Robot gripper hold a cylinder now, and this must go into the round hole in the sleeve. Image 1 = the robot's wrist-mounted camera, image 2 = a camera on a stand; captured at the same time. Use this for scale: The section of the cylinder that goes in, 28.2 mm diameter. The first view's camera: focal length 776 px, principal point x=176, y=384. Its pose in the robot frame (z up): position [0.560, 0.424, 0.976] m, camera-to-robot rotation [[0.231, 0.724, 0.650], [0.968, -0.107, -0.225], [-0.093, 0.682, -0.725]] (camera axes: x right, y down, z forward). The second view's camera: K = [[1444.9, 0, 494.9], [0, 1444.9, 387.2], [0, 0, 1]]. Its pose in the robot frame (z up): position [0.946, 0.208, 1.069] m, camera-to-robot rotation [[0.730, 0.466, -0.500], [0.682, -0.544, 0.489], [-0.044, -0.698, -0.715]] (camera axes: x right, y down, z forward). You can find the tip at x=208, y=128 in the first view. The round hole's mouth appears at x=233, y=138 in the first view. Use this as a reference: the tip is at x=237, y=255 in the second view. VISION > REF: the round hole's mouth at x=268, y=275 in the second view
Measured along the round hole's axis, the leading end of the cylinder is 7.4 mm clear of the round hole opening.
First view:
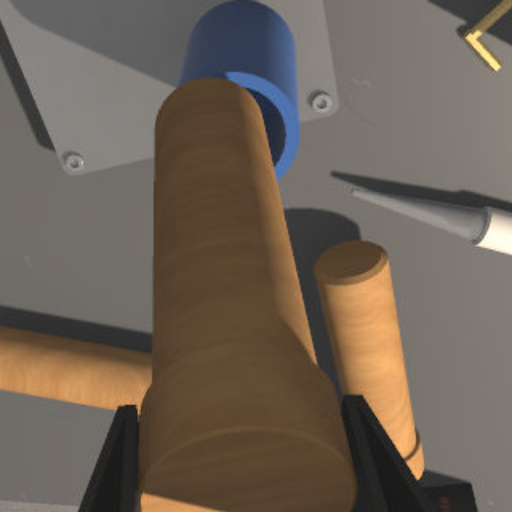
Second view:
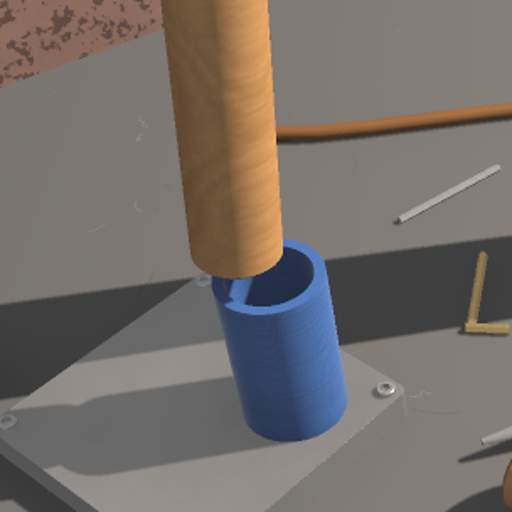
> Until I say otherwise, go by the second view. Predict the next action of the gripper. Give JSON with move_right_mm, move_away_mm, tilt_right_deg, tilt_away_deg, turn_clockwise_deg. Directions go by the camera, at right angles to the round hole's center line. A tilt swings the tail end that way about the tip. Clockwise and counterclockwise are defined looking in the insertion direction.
{"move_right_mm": 8.0, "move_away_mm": -3.6, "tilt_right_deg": -6, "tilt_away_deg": -2, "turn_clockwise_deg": 0}
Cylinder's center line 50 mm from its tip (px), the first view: x=219, y=232
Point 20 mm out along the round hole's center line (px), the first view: x=230, y=173
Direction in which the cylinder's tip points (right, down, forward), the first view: [-0.02, -0.69, 0.73]
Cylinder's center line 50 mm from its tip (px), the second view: x=224, y=115
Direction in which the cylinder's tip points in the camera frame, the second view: [-0.05, 0.74, 0.67]
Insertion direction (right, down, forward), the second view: [0.04, 0.70, 0.71]
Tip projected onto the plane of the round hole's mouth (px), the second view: x=241, y=273
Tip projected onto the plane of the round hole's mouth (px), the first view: x=210, y=115
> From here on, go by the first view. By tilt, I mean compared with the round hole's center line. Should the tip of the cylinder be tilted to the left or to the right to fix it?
The tip should be tilted to the right.
